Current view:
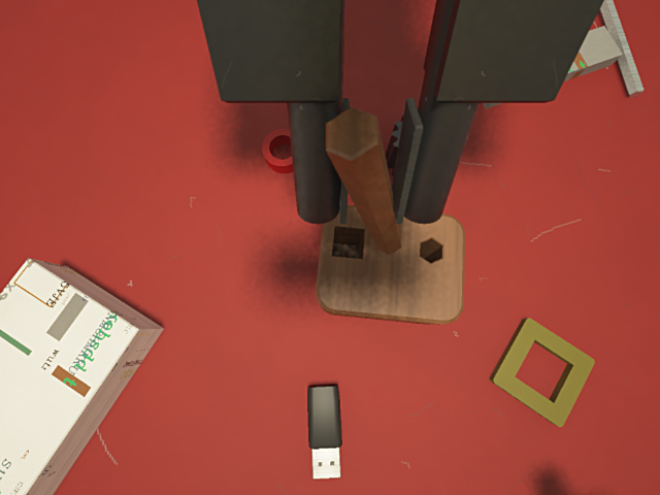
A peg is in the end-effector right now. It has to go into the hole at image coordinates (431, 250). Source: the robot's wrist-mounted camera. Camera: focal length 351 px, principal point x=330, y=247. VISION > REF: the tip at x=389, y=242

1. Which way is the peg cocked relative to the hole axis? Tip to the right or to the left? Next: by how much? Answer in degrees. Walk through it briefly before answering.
Tip at x=389, y=242
50 mm back along its center line: x=372, y=192
If it were straight, that would be at x=424, y=194
The difference has a component of 50.8 px to the left
At about 4.19 px/mm, that's 50.8 / 4.19 = 12.1 mm
Its tail end leans asin(12.1 / 50) = 14° that way, so its tip points to the right
Final answer: 14° right

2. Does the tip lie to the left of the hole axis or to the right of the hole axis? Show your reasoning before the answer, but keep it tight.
Tip at x=389, y=242, hole at x=431, y=250
Gap along the axis ≈ 11.8 mm
Pushed straight in, it lands at x=384, y=248
Its miss has a component of 46.9 px to the left
Scale that way ≈ 2.45 px/mm
Offset = 46.9 / 2.45 = 19.1 mm
Final answer: Left

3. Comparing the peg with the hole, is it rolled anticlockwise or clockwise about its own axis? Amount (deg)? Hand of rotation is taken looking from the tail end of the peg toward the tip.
6° anticlockwise

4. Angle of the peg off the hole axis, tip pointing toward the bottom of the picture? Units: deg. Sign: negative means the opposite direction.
1
